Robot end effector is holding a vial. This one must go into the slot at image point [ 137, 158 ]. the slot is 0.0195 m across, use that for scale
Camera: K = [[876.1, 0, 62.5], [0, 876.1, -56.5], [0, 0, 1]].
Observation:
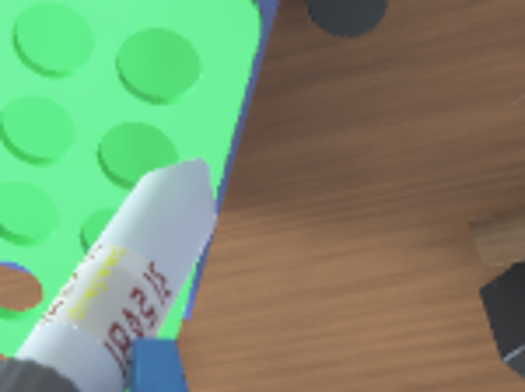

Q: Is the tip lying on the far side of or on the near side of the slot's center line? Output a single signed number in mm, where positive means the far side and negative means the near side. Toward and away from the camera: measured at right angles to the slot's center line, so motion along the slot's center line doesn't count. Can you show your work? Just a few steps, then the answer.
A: Tip at [200, 166], slot at [137, 158]
Gap along the axis ≈ 16.2 mm
Pushed straight in, it lands at [205, 126]
Its miss has a component of 45.5 px to the near side
Scale that way ≈ 3.69 px/mm
Offset = 45.5 / 3.69 = 12.3 mm
=> -12.3

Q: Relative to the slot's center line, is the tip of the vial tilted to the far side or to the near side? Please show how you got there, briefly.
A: If it were straight, the vial would be seen about 34° from end-on
It's seen about 38° from end-on
Its tail end leans 38 - 34 = 4° to the far side, so its tip points to the near side
=> Near side

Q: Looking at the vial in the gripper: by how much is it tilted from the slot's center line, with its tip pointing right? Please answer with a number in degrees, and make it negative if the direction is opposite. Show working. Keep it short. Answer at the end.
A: Tip at [200, 166]
50 mm back along its center line: [100, 326]
If it were straight, that would be at [178, 341]
The difference has a component of 79.8 px left
At about 6.25 px/mm, that's 79.8 / 6.25 = 12.8 mm
Its tail end leans asin(12.8 / 50) = 15° that way, so its tip points right
=> +15

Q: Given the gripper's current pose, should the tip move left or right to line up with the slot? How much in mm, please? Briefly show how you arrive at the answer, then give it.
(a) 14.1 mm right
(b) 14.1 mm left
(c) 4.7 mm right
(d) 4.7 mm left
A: Tip at [200, 166], slot at [137, 158]
Gap along the axis ≈ 16.2 mm
Pushed straight in, it lands at [205, 126]
Its miss has a component of 61.1 px right
Scale that way ≈ 4.34 px/mm
Offset = 61.1 / 4.34 = 14.1 mm
=> b
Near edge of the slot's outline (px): [143, 123]
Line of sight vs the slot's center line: 34 degrees
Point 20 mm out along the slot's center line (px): [124, 209]
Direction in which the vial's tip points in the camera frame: [0.46, -0.32, 0.83]
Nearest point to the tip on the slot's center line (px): [127, 198]
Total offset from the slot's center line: 18.7 mm
